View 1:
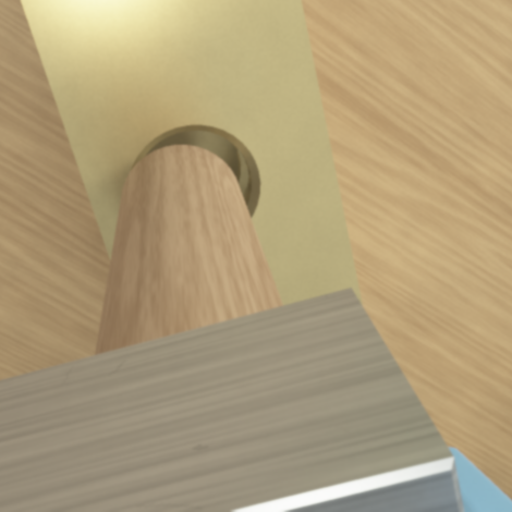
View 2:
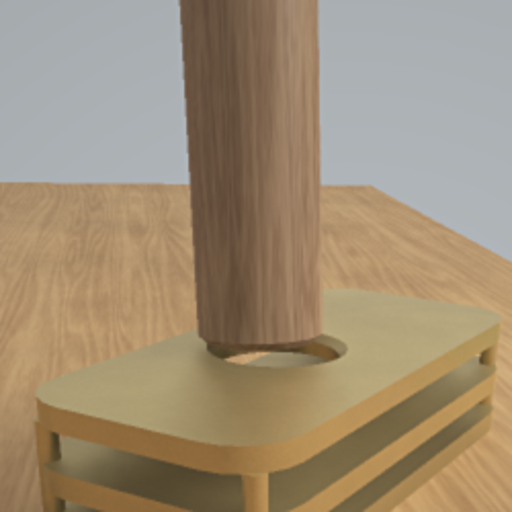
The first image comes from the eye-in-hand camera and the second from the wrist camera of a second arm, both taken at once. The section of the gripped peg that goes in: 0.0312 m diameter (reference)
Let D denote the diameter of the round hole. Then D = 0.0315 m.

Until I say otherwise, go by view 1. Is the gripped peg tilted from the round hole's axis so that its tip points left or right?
Right
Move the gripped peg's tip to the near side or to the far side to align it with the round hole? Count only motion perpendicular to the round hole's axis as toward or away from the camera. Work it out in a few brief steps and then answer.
View 1: tip at x=180, y=200, round hole at x=194, y=190
View 2: tip at x=260, y=340, round hole at x=277, y=346
Let g be the gap along the axis, d the offset away from view 1's camera, and s the offset to the right in view 1
s ≈ -4.2 mm
In view 1 it looks 1.2 mm out along the axis: 0.35 g + 0.94 d + 0.03 s = 1.2
In view 2 it looks 1.6 mm out along the axis: 0.96 g - 0.23 d - 0.13 s = 1.6
Solving: g = 1.3 mm, d = 0.9 mm
=> Near side
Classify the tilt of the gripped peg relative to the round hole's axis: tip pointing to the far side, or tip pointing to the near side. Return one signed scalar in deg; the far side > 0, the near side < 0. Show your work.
If it were straight, the gripped peg would be seen about 21° from end-on
It's seen about 19° from end-on
Its tail end leans 21 - 19 = 2° to the near side, so its tip points to the far side
=> 2
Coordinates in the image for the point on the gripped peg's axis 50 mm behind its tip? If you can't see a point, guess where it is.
x=188, y=282
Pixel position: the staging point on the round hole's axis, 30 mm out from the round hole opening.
x=211, y=234
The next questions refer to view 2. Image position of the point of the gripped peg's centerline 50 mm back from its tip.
x=253, y=128
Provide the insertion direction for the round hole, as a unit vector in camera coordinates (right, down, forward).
[-0.03, 0.91, 0.40]
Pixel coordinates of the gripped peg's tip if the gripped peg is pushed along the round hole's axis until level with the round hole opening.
x=260, y=345
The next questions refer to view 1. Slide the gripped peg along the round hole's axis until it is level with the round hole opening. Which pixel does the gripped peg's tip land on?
x=180, y=199
